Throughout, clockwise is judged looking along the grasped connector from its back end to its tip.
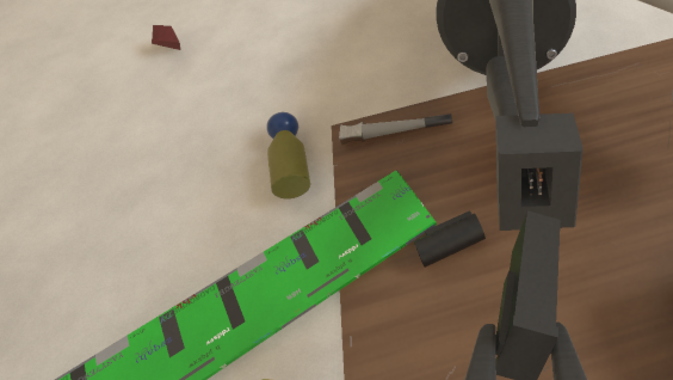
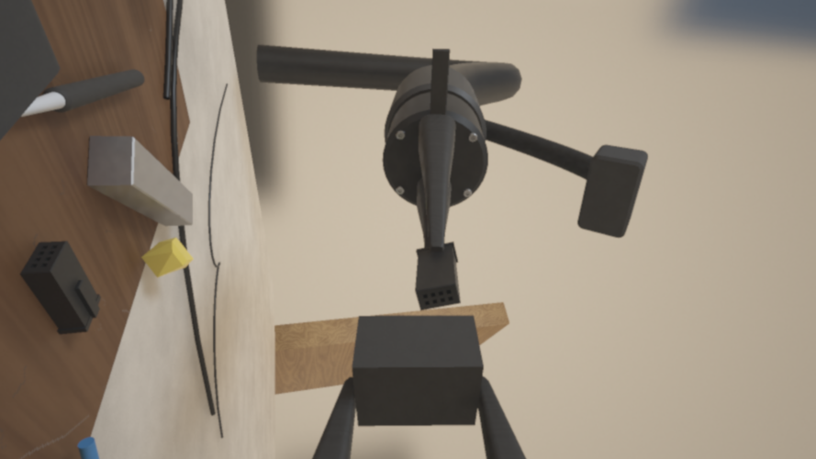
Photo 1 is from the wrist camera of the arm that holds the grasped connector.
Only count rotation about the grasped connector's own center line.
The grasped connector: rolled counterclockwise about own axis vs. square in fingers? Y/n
No
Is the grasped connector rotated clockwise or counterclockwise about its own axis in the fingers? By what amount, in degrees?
16° clockwise
